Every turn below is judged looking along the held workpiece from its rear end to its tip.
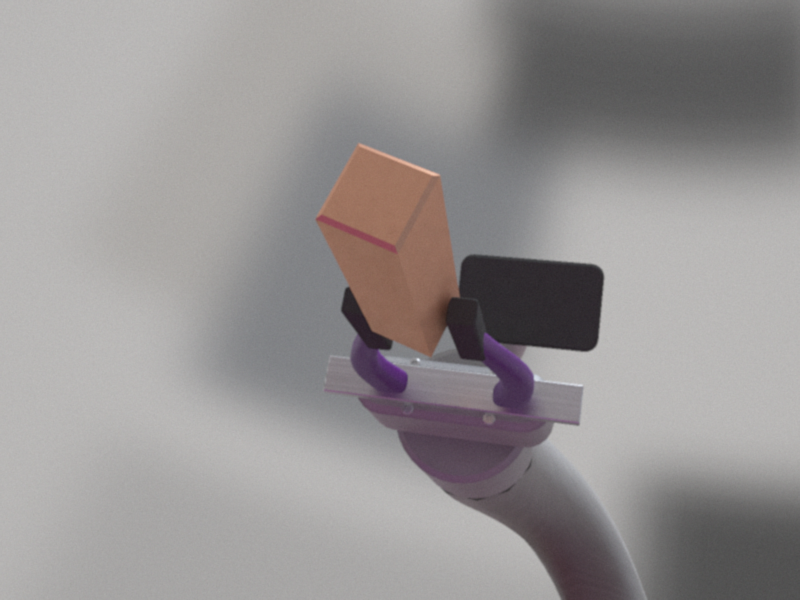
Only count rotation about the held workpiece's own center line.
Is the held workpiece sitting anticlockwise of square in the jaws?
yes
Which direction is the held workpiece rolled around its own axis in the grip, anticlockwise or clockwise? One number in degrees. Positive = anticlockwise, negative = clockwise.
17
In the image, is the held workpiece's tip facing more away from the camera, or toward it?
toward
